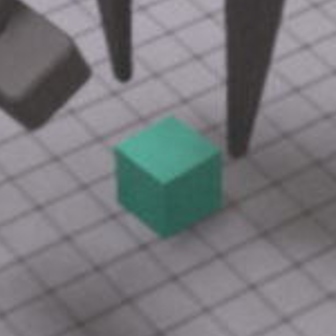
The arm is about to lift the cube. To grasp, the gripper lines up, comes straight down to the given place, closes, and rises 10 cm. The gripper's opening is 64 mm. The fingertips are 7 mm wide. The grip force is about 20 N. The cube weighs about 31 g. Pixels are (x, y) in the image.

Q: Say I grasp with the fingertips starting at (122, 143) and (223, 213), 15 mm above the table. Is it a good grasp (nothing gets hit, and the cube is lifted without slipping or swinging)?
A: Yes.
